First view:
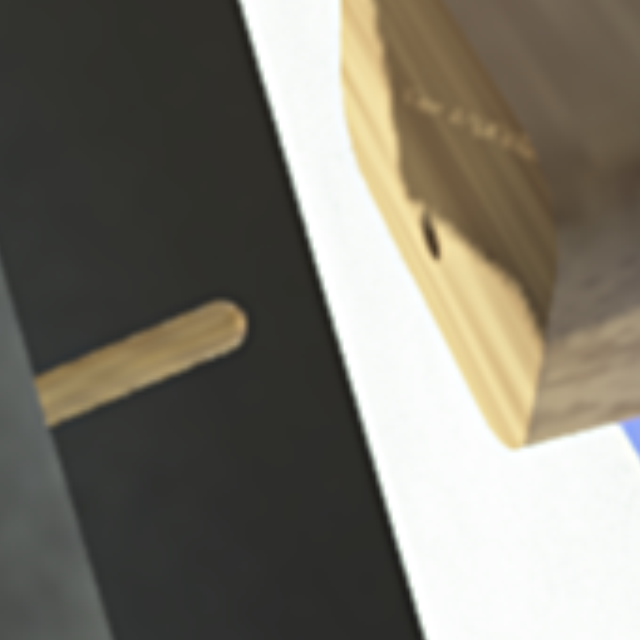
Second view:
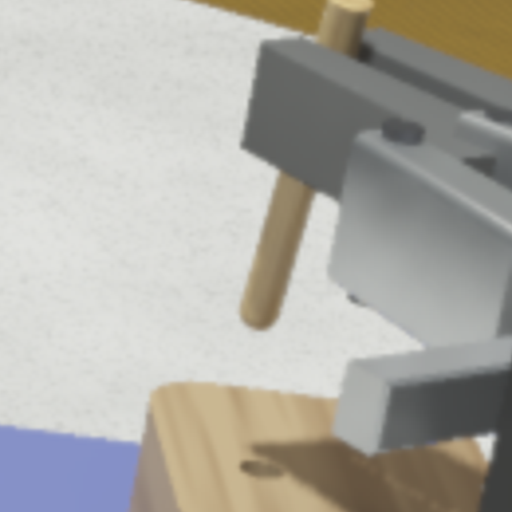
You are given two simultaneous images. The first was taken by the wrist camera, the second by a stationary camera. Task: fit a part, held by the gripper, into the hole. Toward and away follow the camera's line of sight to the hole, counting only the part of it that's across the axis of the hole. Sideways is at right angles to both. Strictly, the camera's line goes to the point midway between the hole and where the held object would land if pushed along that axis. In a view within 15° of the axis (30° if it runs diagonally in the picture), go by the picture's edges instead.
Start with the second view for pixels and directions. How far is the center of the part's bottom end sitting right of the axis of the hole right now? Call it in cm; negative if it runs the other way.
-0.41

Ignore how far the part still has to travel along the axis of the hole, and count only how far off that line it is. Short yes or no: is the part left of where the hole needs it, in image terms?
Yes

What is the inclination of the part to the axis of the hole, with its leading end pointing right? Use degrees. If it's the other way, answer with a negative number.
-4.2

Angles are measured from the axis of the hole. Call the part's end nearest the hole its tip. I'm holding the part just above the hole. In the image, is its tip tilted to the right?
No

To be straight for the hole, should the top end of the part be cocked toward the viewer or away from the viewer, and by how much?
Away from the viewer, 9.6°

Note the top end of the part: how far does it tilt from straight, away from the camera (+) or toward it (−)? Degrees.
-9.6°
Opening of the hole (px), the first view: (430,236)
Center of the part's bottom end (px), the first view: (241,317)
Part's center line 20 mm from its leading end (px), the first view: (71,389)
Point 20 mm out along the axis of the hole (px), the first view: (241,290)
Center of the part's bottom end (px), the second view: (254,327)
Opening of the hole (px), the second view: (261,469)
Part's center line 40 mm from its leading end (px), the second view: (332,63)
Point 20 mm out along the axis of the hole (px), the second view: (288,332)
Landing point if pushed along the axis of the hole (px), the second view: (227,466)
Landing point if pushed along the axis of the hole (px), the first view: (429,264)
